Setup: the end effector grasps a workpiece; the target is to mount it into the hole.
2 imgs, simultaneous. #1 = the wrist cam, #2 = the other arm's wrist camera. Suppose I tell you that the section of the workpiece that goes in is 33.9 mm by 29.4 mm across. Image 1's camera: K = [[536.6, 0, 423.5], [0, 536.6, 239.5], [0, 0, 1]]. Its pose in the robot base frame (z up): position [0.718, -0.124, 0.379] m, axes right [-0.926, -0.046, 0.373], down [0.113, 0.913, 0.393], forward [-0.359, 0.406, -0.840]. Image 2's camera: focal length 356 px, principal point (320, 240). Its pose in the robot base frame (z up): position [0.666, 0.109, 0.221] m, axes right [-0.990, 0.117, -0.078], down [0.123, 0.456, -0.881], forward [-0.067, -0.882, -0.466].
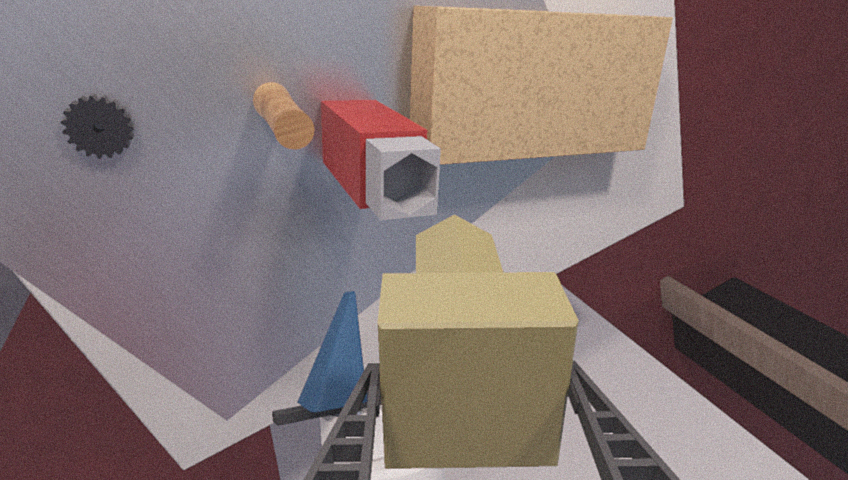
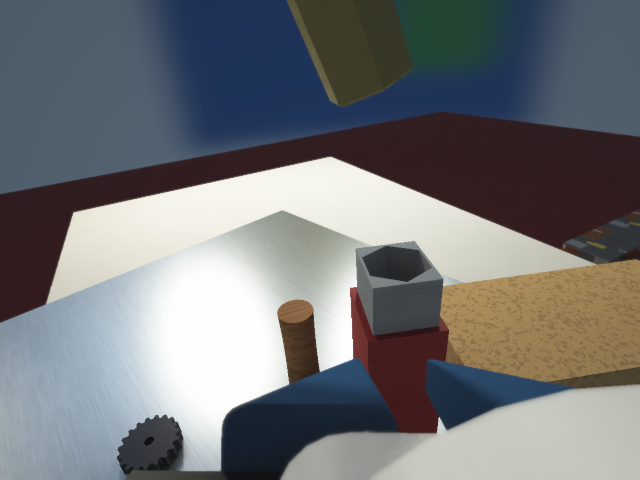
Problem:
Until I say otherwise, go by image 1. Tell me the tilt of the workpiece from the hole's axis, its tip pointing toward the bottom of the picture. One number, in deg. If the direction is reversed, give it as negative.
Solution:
0
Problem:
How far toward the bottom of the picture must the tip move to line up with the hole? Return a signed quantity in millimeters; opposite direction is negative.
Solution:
-0.9
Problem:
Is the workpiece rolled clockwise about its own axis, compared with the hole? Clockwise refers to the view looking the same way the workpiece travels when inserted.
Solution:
no
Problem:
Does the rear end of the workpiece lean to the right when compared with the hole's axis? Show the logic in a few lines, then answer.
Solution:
Tip at (453, 253)
50 mm back along its center line: (463, 325)
If it were straight, that would be at (519, 318)
The difference has a component of 52.0 px to the left
At about 2.9 px/mm, that's 52.0 / 2.9 = 17.9 mm
Its rear end leans asin(17.9 / 50) = 21° that way, so its tip points to the right
Final answer: no
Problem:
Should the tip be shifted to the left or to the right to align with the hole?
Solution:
right
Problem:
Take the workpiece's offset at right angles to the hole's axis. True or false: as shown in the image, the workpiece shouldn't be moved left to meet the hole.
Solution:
True
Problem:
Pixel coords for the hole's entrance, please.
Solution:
(410, 184)
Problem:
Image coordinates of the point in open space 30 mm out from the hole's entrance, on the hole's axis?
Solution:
(432, 203)
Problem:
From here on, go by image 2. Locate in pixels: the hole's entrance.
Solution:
(395, 262)
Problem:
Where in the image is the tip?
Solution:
(370, 87)
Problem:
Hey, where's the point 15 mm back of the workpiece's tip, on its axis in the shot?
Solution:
(355, 47)
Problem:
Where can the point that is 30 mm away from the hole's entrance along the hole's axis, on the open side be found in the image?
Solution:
(397, 205)
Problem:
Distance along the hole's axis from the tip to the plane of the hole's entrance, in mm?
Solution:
80.4 mm
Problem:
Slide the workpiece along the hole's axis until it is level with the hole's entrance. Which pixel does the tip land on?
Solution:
(372, 267)
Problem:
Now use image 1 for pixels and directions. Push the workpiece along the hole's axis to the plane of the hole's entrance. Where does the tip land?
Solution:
(388, 189)
